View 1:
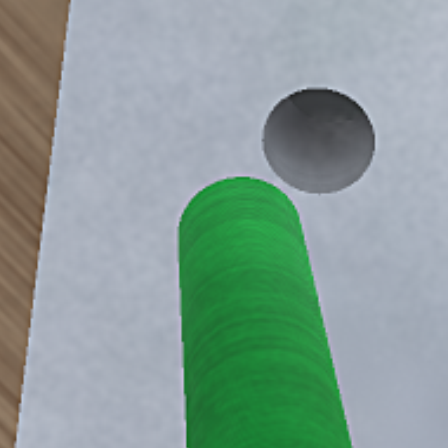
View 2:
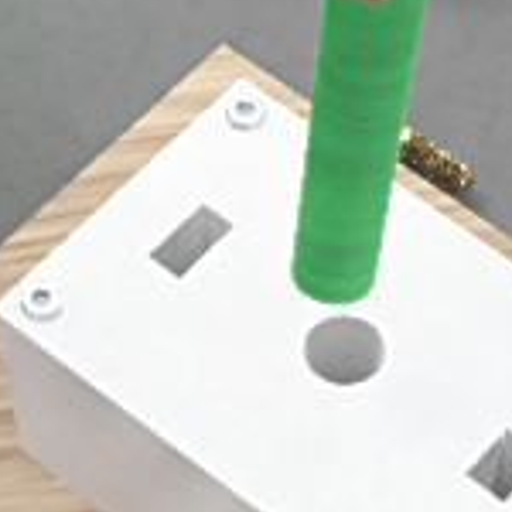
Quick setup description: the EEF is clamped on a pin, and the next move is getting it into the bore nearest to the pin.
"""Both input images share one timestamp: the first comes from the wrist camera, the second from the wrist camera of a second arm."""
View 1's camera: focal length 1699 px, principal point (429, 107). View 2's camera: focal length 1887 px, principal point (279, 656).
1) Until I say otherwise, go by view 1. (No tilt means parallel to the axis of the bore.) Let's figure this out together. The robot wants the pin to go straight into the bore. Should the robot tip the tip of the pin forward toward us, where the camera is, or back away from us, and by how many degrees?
Forward toward us, 4 degrees.
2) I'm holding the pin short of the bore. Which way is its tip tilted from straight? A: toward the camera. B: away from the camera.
B
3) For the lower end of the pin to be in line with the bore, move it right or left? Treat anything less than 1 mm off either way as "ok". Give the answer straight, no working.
right
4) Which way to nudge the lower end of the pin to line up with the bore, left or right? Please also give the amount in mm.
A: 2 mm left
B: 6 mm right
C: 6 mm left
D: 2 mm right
B
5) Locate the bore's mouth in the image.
(318, 141)
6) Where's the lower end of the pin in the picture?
(239, 229)
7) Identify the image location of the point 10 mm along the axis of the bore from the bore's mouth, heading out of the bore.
(311, 173)
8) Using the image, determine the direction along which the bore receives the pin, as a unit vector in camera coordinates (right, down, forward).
[0.01, -0.33, 0.94]
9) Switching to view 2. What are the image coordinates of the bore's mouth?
(344, 349)
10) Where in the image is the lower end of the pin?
(332, 280)
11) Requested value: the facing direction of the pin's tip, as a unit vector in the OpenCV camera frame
[-0.08, 0.54, 0.84]
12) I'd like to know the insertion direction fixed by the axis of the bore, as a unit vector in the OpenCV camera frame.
[-0.02, 0.40, 0.91]
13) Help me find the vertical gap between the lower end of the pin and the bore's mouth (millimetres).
25
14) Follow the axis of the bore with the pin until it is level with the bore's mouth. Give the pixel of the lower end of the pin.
(325, 378)
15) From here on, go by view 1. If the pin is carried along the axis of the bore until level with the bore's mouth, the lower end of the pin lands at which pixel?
(265, 140)
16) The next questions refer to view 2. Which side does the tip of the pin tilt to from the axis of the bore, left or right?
left
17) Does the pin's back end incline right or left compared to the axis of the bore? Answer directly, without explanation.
right
